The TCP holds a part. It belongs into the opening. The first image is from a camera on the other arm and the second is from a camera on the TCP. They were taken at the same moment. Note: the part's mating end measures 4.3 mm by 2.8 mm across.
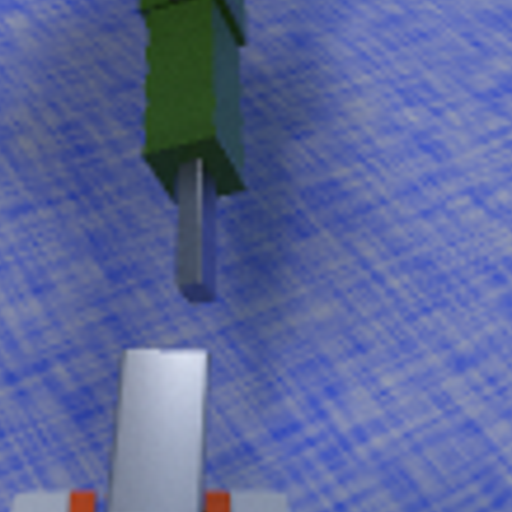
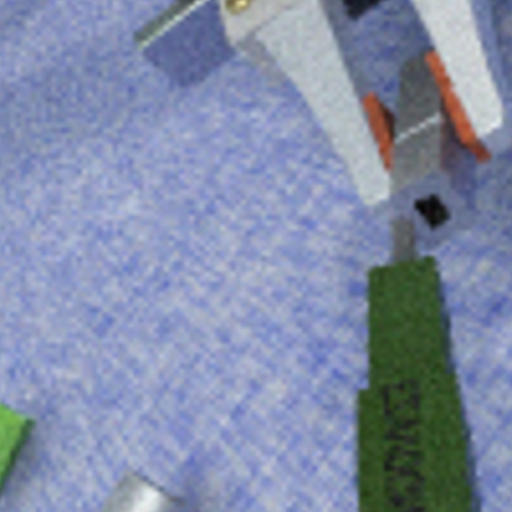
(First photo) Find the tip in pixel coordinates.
[196, 293]

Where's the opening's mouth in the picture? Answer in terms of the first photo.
[166, 374]

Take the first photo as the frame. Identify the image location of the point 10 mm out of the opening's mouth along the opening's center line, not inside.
[173, 282]

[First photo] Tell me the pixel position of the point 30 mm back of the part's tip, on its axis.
[194, 66]

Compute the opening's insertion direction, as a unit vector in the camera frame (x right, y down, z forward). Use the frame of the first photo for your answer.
[-0.07, 0.87, -0.48]

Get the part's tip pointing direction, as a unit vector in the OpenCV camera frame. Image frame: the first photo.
[-0.02, 0.86, -0.51]

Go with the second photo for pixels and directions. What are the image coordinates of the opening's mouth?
[433, 211]

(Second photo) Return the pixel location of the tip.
[404, 230]

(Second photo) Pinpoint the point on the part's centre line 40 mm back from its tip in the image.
[418, 444]

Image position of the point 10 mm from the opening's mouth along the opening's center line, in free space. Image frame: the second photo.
[432, 251]

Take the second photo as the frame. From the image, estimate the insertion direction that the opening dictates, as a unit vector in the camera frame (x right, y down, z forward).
[0.03, -0.65, 0.76]

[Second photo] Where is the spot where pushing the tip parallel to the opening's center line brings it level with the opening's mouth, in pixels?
[405, 202]

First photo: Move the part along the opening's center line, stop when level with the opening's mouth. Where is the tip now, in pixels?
[191, 361]

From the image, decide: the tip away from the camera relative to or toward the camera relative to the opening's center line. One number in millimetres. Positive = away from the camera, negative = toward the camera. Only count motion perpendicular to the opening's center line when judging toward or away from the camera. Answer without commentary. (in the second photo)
-1.0

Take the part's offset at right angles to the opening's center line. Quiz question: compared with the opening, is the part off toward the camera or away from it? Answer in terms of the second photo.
Toward it

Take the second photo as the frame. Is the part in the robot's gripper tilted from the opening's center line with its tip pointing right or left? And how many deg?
left, 4°

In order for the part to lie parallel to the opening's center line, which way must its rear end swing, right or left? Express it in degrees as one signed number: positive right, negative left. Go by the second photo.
-4

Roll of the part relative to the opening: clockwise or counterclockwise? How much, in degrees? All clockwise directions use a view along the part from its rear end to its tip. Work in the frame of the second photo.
Can't tell exactly from this view: somewhere between 40° clockwise and 7° clockwise. I'd look again from closer, or from another side.
